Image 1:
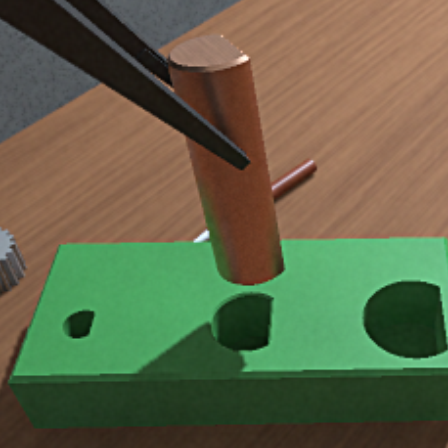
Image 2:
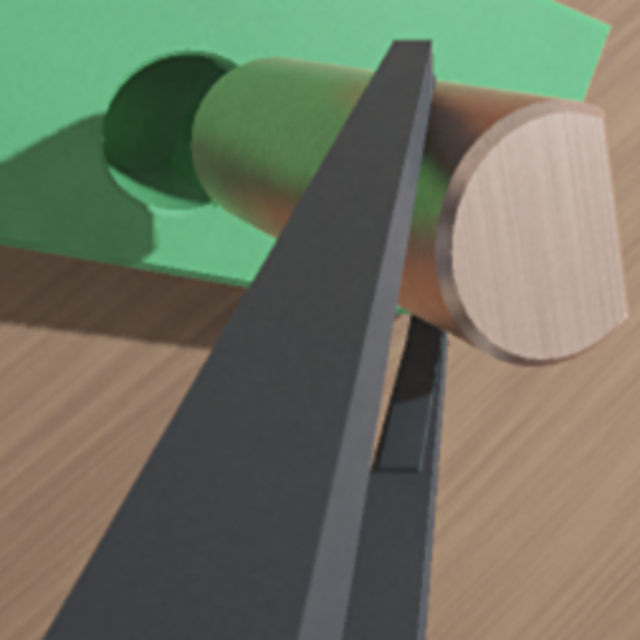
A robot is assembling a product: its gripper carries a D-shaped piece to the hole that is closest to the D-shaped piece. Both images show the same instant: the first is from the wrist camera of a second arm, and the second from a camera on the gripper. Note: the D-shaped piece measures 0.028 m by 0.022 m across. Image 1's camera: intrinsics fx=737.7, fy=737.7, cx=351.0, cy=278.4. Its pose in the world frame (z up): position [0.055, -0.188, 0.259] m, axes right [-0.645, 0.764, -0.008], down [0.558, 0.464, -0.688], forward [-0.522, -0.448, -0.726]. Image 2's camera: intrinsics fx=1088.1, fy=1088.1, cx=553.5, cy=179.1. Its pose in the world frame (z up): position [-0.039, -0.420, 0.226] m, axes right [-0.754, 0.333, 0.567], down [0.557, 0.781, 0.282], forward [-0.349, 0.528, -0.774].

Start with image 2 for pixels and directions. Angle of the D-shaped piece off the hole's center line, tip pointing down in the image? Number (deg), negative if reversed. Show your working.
Tip at (274, 141)
50 mm back along its center line: (410, 186)
If it were straight, that would be at (416, 239)
The difference has a component of 51.7 px up in the image
At about 7.21 px/mm, that's 51.7 / 7.21 = 7.2 mm
Its back end leans asin(7.2 / 50) = 8° that way, so its tip points down in the image
Final answer: 8

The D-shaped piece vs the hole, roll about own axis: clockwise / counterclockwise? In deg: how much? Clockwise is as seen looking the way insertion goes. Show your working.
Across its tip, its midline runs from (259, 65) to (289, 214)
Matched to the hole, that would run from (296, 67) to (253, 215)
So it's rolled about 29° counterclockwise
Final answer: Counterclockwise, 29°

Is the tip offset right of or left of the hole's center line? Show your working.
Tip at (274, 141), hole at (188, 135)
Gap along the axis ≈ 25.2 mm
Pushed straight in, it lands at (224, 106)
Its miss has a component of 39.1 px right
Scale that way ≈ 5.52 px/mm
Offset = 39.1 / 5.52 = 7.1 mm
Final answer: Right

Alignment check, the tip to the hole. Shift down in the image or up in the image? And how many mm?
Down, 4.3 mm

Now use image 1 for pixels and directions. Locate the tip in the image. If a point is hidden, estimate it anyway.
(254, 264)

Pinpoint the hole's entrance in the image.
(247, 320)

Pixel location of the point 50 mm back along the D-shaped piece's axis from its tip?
(230, 148)

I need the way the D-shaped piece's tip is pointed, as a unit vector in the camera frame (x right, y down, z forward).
[0.07, 0.77, 0.63]

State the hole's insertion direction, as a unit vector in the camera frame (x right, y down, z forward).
[0.01, 0.69, 0.73]

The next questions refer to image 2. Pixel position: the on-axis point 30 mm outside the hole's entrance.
(245, 182)

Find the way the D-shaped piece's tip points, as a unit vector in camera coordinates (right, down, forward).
[-0.56, -0.14, 0.82]

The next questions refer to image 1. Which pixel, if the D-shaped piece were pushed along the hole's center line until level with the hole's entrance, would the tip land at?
(260, 307)
